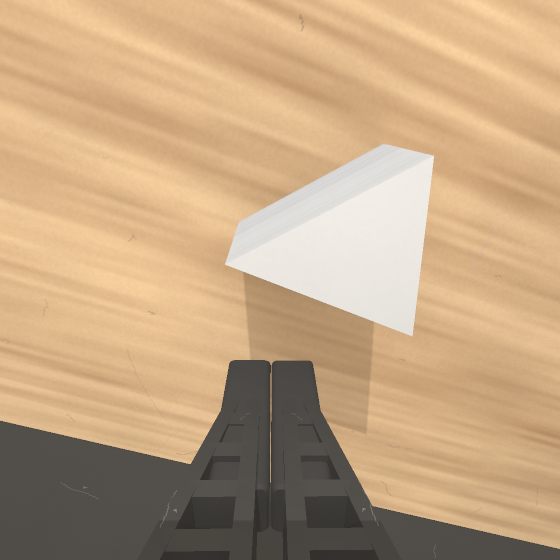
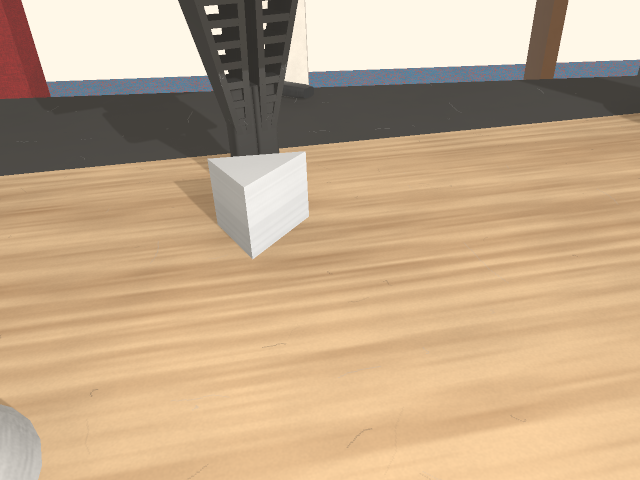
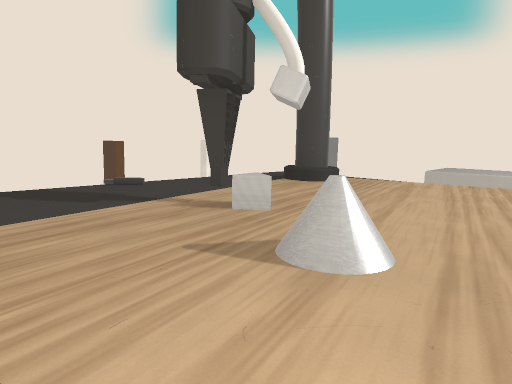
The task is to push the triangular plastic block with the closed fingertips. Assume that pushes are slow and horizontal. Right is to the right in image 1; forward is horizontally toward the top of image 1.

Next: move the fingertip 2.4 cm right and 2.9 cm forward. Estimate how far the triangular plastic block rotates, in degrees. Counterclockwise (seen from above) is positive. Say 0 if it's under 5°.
23
